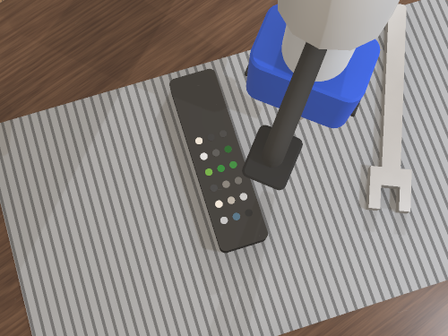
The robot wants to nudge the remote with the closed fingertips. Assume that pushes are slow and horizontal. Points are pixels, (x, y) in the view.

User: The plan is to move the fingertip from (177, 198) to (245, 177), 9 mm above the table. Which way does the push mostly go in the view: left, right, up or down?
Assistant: right

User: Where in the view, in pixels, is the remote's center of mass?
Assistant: (217, 159)

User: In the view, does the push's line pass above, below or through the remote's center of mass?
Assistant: Below it

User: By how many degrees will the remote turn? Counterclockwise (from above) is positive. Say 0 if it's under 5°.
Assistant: 31
